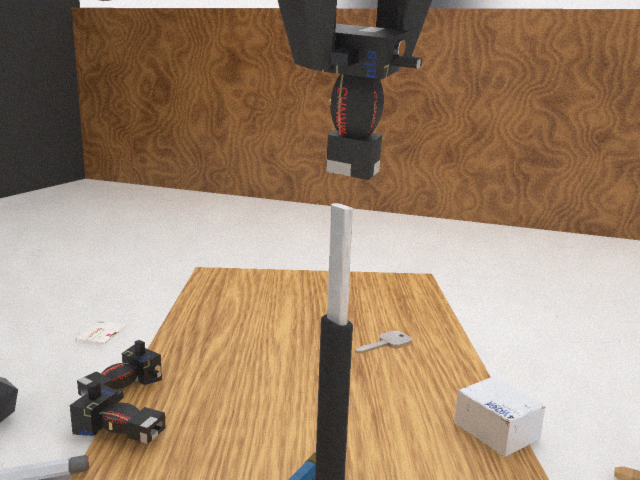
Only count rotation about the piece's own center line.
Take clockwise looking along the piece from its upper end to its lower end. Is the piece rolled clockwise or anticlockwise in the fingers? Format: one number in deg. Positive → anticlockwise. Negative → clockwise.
+28
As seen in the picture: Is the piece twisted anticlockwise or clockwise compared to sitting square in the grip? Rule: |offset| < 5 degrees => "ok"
anticlockwise
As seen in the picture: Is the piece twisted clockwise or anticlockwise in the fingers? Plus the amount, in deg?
anticlockwise, 28 degrees
